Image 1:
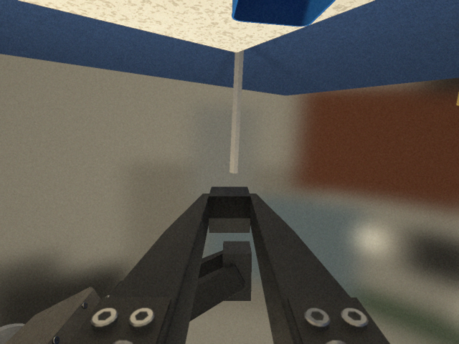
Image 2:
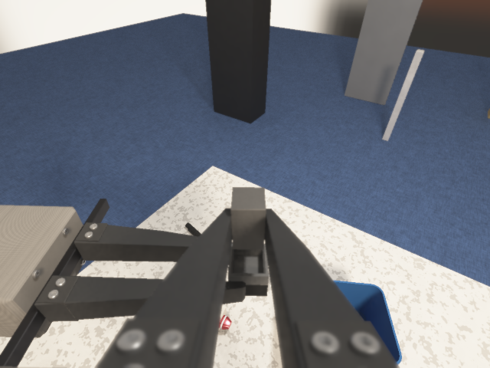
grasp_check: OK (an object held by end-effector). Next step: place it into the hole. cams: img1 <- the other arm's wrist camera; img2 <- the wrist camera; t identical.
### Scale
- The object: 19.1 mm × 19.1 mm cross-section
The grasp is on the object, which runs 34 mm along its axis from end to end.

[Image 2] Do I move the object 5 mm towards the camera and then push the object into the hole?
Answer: Yes. It's already straight, so go ahead.
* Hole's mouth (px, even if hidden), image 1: [229, 225]
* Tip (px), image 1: [236, 247]
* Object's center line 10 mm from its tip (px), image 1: [236, 260]
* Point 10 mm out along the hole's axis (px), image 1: [229, 239]
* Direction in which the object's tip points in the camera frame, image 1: [0.00, -0.99, -0.16]
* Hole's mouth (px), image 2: [248, 258]
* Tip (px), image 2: [248, 237]
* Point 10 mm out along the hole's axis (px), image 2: [248, 249]
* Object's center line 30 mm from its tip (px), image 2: [248, 203]
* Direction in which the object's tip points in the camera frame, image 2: [0.01, 0.78, 0.63]
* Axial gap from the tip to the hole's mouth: 16 mm
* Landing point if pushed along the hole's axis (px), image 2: [248, 252]
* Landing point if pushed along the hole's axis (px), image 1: [236, 225]
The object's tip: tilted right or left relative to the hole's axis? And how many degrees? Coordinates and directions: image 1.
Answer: 0 degrees
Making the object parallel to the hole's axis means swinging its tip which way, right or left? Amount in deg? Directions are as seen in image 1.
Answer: 0 degrees
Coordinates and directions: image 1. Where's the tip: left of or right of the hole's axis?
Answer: Right
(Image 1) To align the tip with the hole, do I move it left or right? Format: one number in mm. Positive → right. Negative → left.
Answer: -5
